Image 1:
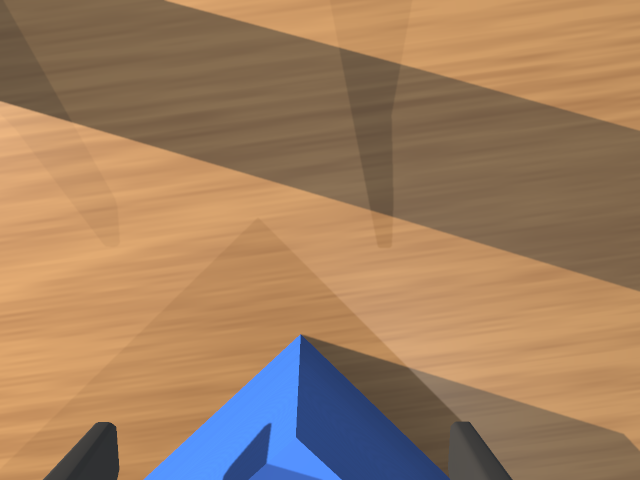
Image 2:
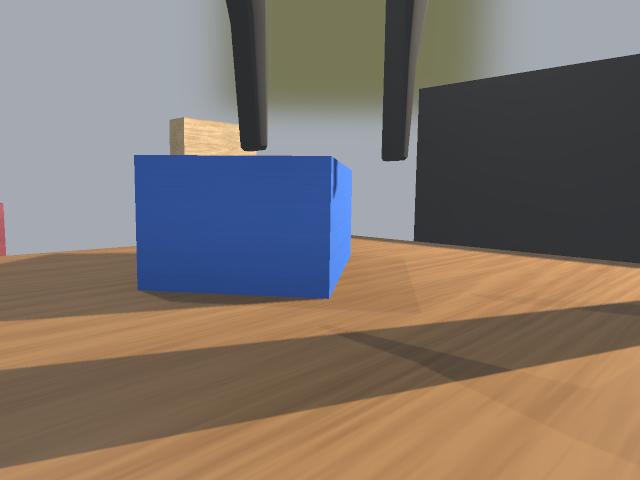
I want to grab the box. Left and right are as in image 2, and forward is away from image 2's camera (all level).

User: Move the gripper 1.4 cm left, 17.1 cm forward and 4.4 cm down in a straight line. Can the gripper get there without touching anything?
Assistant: No
